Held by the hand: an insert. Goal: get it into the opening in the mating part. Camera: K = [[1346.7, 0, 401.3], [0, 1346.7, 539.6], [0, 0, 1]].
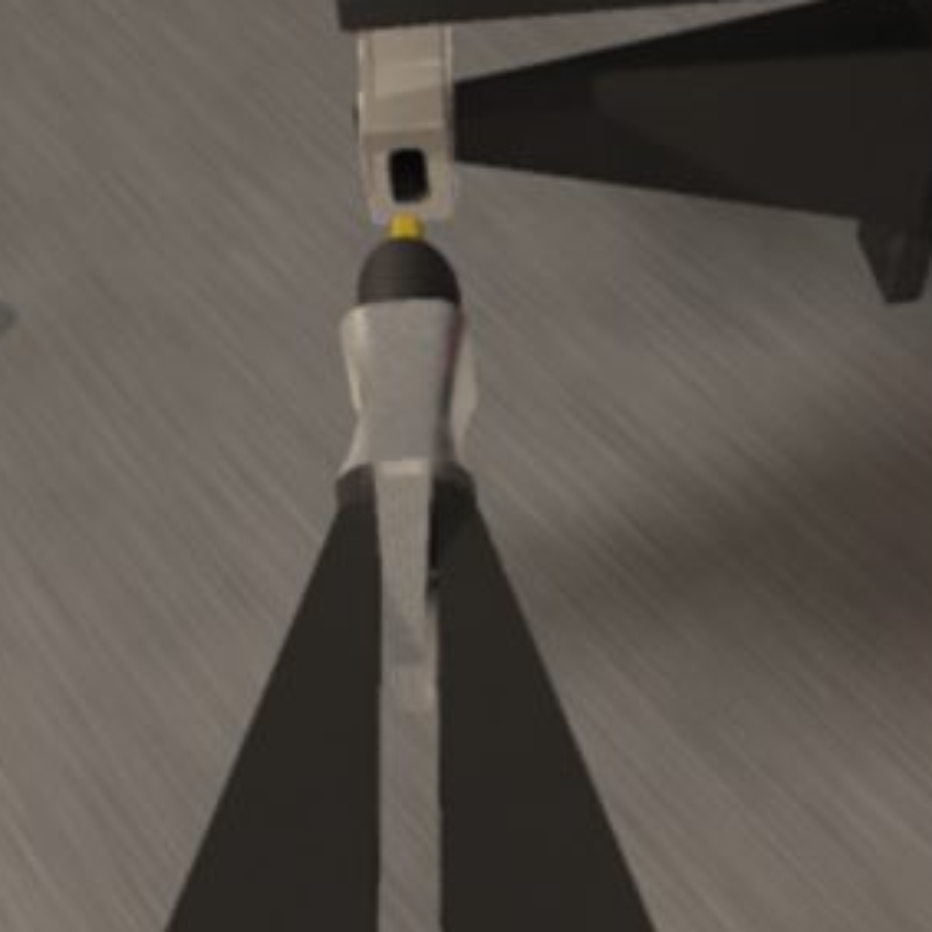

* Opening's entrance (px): [408, 176]
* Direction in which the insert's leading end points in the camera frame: [0.00, -0.81, 0.59]
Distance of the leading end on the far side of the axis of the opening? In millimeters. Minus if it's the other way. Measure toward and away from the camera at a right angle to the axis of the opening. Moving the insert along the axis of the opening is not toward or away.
-1.8
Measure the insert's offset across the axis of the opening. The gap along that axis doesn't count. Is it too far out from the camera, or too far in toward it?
Too far in toward the camera, 1.8 mm.
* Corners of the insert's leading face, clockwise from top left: [394, 216], [419, 214], [424, 253], [400, 255]
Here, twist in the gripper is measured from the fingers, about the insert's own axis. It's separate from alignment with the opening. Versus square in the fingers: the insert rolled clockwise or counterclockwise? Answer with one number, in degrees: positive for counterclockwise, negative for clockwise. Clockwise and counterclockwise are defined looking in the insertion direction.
6
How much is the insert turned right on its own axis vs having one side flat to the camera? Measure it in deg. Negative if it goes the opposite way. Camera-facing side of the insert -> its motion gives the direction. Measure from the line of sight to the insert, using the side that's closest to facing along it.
-6
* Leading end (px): [409, 235]
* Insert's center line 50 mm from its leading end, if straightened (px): [411, 578]
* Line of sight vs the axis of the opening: 39°
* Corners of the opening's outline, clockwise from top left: [387, 151], [423, 148], [429, 201], [395, 204]
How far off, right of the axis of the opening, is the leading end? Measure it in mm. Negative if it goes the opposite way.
0.1
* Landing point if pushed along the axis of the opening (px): [409, 165]
